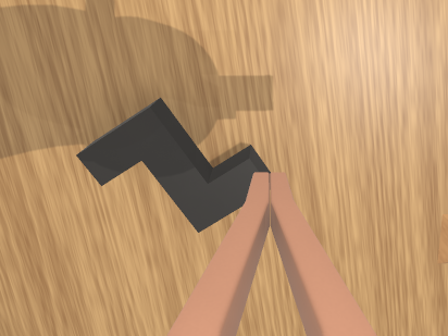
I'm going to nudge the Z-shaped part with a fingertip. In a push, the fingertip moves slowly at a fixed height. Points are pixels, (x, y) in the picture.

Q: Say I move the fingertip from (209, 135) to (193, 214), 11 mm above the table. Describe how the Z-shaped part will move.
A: It slides, and turns clockwise by about 35° (seen from above).

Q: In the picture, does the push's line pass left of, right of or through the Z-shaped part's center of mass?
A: Right of it

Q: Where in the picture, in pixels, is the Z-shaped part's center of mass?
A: (179, 164)

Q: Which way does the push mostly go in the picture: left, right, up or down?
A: down
